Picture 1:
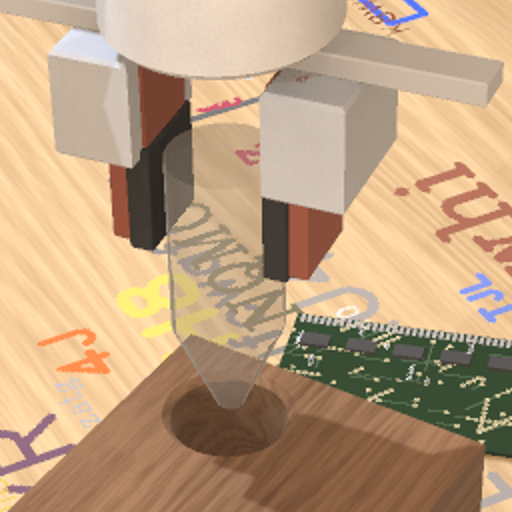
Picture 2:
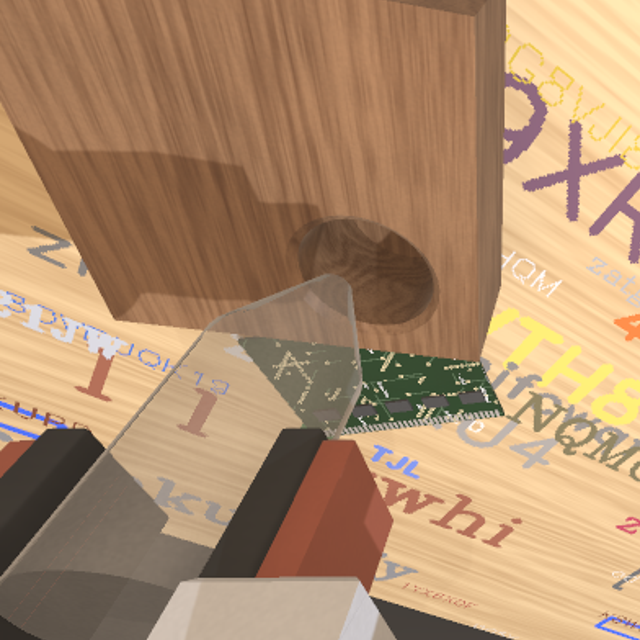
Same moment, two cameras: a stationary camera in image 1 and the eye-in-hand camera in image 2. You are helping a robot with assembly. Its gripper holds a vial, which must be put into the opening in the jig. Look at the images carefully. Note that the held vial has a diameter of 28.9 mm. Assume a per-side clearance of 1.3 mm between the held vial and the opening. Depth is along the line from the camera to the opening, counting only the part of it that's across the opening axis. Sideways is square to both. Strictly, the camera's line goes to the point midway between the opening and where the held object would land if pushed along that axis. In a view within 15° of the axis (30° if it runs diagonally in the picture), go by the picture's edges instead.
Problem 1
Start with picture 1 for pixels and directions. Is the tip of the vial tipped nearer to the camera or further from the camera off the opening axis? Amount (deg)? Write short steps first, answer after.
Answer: If it were straight, the vial would be seen about 50° from end-on
It's seen about 51° from end-on
Its tail end leans 51 - 50 = 1° further from the camera, so its tip points nearer to the camera
So: nearer, 1°
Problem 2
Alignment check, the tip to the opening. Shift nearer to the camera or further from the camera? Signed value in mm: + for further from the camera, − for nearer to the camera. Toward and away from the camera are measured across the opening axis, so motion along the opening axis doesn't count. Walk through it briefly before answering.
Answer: Picture 1: tip at (230,400), opening at (228,412)
Picture 2: tip at (334,286), opening at (364,280)
Let g be the gap along the axis, d the offset away from picture 1's camera, and s the offset to the right in picture 1
s ≈ 0.7 mm
In picture 1 it looks 3.2 mm out along the axis: 0.77 g + 0.64 d = 3.2
In picture 2 it looks -4.6 mm across the axis (right is positive): 0.89 d - 0.47 s = -4.6
Solving: g = 8.1 mm, d = -4.8 mm
So: +4.8
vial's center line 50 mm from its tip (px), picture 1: (226,242)
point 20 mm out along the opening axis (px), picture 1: (226,353)
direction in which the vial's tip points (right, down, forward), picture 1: [0.06, 0.76, 0.64]
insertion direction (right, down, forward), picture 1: [0.06, 0.76, 0.65]
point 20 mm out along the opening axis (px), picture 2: (332,334)
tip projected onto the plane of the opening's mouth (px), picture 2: (347,266)
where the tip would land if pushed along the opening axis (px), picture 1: (231,424)
